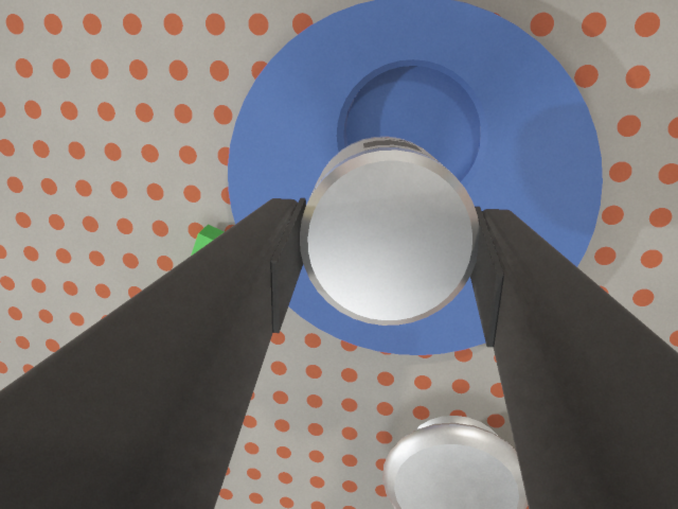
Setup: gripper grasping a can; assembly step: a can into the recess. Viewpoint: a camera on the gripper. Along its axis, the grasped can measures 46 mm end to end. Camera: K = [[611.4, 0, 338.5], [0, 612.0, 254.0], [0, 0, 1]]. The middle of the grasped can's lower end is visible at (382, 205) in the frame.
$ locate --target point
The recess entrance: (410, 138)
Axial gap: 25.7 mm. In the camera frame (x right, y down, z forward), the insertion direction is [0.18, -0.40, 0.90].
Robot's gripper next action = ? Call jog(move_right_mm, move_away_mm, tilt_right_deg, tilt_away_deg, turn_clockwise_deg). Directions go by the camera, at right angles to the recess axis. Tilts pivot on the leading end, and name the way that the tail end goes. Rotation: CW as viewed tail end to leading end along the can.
jog(1.3, -15.1, -6, 11, 0)
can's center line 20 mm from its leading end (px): (384, 219)
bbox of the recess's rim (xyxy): [343, 67, 480, 203]
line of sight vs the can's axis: 11°
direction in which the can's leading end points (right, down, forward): [0.03, -0.26, 0.97]
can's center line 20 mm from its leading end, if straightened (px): (373, 230)
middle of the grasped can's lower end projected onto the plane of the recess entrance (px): (391, 179)
